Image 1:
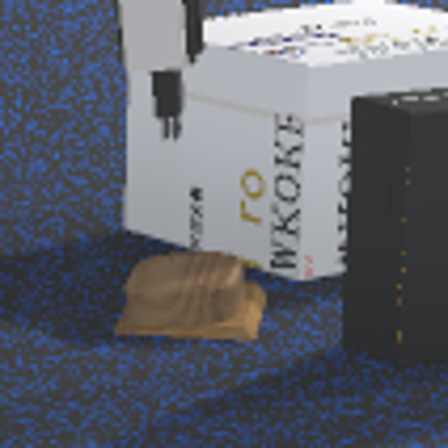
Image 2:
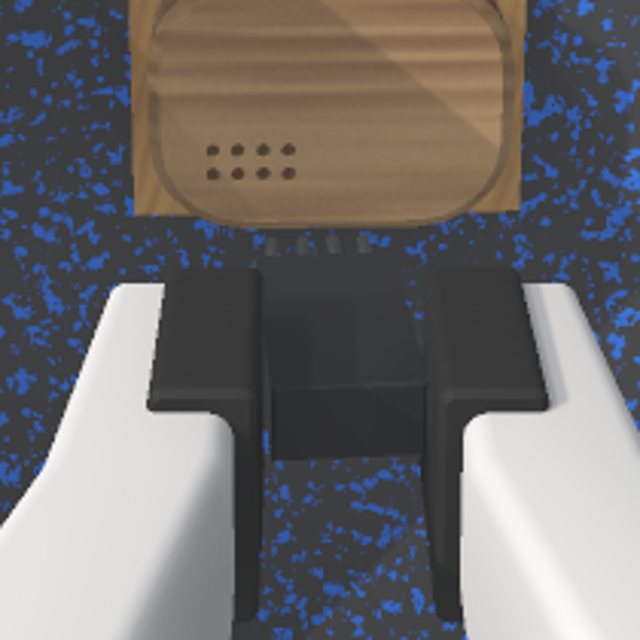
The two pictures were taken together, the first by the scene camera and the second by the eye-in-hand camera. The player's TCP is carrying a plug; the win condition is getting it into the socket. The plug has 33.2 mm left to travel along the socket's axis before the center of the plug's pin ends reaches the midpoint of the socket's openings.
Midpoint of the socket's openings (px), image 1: (163, 262)
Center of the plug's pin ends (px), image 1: (172, 136)
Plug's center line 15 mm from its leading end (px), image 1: (166, 76)
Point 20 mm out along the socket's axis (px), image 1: (156, 184)
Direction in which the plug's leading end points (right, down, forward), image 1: [0.12, 0.97, 0.23]
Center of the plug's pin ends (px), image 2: (317, 254)
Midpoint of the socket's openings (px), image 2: (250, 163)
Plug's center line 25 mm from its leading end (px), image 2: (346, 406)
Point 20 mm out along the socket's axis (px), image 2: (251, 249)
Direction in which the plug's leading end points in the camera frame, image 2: [-0.08, -0.27, 0.96]
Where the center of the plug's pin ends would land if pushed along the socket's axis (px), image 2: (306, 109)
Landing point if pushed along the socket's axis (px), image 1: (184, 266)
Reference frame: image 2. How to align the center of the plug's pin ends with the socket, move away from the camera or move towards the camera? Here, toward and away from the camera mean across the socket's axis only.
Away
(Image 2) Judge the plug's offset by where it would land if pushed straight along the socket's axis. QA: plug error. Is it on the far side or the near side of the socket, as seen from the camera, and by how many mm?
Near side, 5.5 mm
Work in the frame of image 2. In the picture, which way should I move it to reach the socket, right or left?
left
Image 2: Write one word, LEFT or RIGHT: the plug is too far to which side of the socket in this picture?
RIGHT
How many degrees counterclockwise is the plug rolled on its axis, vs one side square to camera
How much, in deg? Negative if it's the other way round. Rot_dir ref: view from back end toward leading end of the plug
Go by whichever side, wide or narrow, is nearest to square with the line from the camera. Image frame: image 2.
-10.0
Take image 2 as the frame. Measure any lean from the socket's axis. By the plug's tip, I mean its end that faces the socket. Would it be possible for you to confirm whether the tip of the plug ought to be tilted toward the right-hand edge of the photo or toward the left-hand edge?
It ought to be tilted toward the right-hand edge.
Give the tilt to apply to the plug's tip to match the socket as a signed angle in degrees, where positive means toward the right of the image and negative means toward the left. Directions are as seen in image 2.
+2.8°
